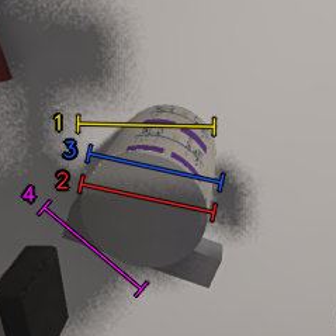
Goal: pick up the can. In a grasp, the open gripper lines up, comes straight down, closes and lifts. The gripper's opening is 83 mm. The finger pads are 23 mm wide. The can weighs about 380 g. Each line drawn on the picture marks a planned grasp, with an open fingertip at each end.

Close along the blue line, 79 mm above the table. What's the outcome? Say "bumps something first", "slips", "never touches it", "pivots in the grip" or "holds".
holds
